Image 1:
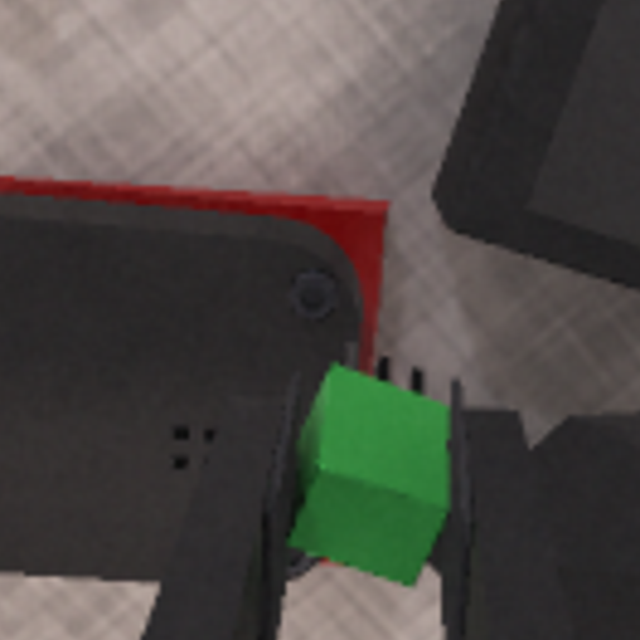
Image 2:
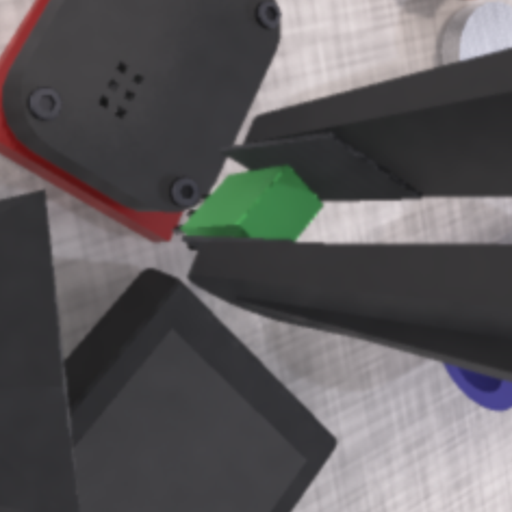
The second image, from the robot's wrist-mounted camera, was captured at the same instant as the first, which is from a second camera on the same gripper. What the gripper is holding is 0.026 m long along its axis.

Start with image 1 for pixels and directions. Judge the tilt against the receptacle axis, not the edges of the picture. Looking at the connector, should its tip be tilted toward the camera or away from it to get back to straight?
away

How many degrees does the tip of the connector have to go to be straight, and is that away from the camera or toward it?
7°, away from the camera

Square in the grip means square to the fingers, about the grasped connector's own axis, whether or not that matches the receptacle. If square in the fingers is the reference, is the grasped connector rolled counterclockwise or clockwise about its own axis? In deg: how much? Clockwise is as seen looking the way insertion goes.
clockwise, 19°
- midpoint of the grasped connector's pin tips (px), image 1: (377, 375)

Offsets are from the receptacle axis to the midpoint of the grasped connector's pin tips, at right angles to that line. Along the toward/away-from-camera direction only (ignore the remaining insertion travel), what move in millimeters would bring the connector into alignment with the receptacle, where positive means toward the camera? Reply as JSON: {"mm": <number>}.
{"mm": -17.8}

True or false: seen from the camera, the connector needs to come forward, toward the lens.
False
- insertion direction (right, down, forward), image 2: [-0.56, 0.05, 0.82]
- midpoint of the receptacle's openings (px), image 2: (121, 90)
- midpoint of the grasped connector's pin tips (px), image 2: (197, 222)
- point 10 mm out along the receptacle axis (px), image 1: (199, 491)
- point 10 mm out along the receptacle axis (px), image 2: (148, 83)
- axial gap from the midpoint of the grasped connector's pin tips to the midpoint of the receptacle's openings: 15.2 mm

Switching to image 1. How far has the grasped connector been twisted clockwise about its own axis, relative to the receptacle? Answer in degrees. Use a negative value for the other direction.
17
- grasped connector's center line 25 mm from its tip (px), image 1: (367, 520)
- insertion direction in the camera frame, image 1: [-0.07, -0.21, 0.97]
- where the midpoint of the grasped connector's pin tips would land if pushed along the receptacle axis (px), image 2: (151, 220)
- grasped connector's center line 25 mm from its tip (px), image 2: (277, 215)
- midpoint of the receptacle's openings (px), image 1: (212, 451)
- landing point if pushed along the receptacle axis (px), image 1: (380, 324)

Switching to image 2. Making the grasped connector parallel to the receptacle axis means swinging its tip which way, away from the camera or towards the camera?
towards

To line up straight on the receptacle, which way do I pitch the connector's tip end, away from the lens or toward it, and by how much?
Toward the lens, 5°
